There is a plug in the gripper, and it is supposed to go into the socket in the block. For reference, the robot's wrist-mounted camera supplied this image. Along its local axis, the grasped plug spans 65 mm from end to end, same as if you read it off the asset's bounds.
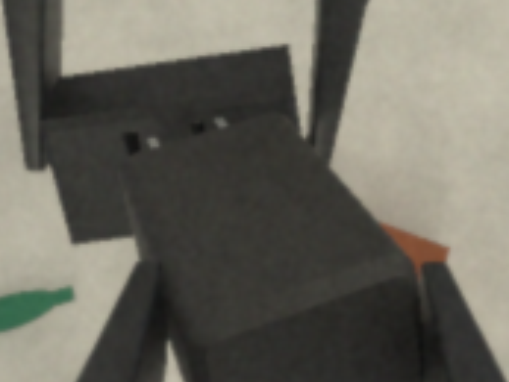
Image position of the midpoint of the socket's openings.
(166, 145)
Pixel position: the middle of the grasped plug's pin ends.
(187, 142)
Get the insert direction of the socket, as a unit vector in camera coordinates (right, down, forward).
[-0.04, -0.38, 0.93]
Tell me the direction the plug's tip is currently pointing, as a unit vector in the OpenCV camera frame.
[-0.33, -0.26, 0.91]
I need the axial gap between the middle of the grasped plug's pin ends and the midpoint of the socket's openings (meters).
0.0052 m
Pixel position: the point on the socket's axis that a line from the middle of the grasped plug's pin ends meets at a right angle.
(165, 160)
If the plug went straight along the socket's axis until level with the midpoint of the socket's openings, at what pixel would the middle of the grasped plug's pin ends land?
(188, 128)
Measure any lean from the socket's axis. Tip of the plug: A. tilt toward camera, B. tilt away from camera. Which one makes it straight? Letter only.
A
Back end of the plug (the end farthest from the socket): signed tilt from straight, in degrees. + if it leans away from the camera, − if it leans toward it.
-8.1°
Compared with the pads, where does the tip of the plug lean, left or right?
Left
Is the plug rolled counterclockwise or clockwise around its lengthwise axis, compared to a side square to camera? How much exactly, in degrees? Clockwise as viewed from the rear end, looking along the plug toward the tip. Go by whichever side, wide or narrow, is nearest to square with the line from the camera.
Clockwise, 16.2°
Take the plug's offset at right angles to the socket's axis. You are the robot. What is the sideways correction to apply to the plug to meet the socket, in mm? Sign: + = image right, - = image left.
-3.8 mm
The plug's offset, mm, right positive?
3.8 mm
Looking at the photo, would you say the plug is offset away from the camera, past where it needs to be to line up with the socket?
No
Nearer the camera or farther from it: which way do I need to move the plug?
Farther from it.
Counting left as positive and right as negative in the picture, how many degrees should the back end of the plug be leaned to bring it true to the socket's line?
15.5°
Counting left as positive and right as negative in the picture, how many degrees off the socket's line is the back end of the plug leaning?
-15.5°
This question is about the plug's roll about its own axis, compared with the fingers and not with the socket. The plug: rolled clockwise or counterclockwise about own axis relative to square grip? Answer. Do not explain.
Counterclockwise
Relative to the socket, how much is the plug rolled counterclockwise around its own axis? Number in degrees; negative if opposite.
0.4
